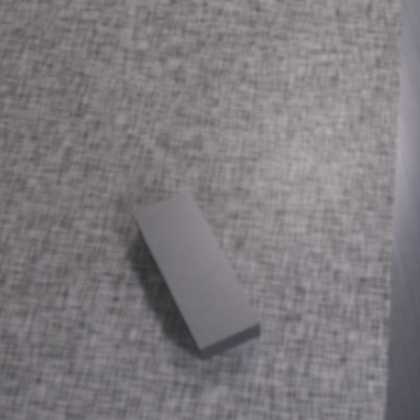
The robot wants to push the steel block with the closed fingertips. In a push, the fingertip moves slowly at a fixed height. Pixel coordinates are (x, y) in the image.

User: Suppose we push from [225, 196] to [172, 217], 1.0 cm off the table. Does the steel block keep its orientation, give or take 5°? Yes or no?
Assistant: No
